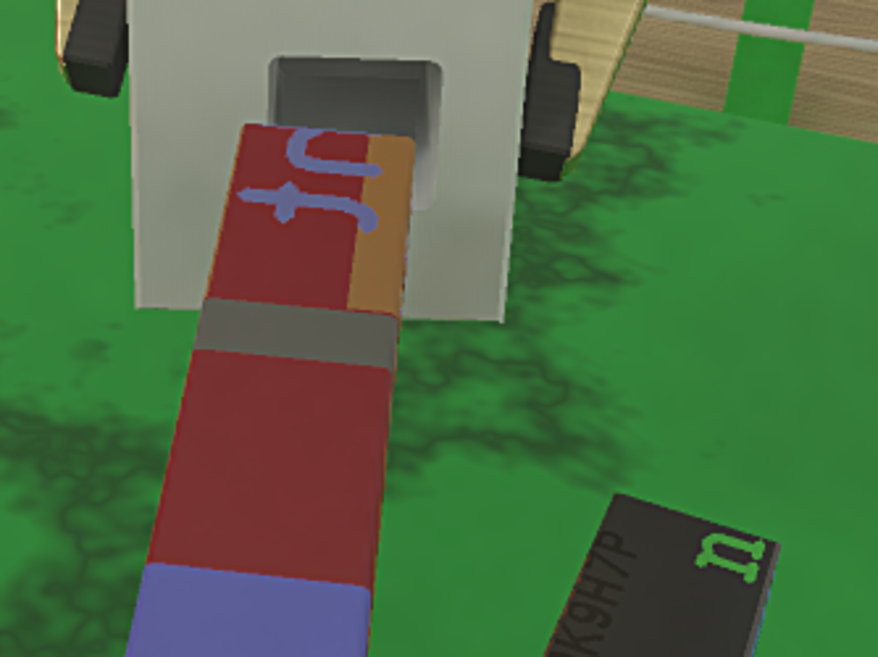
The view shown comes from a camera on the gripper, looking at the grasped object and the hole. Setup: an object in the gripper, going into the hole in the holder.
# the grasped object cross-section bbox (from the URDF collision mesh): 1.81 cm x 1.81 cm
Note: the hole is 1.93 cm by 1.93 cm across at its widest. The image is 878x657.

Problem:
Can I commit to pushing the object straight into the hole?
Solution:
Not yet. Tilt the object's tail end 5 degrees right and 12 degrees toward the camera, pivoting on its tip. Shift the object 2.8 mm right. Then slide it straight in.
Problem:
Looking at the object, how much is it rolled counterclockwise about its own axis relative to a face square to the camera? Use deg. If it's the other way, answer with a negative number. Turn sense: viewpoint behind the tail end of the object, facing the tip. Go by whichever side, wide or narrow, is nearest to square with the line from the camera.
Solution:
5
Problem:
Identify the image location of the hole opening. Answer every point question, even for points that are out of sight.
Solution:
[352, 135]
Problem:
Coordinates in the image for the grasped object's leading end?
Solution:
[325, 194]
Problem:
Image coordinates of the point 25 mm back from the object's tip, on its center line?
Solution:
[298, 373]
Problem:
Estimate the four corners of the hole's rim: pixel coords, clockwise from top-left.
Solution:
[268, 55], [443, 61], [433, 211], [265, 205]
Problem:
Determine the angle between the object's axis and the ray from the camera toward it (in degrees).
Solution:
43
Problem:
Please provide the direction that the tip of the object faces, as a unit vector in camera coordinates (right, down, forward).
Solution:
[0.12, -0.63, 0.76]
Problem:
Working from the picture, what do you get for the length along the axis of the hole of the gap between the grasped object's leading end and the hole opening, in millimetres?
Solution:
13.5
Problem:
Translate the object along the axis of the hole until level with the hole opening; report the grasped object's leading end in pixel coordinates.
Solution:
[328, 132]
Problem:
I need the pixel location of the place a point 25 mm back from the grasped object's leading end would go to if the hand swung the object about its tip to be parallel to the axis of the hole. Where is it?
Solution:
[320, 333]
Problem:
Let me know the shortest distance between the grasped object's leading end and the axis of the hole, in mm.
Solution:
2.8
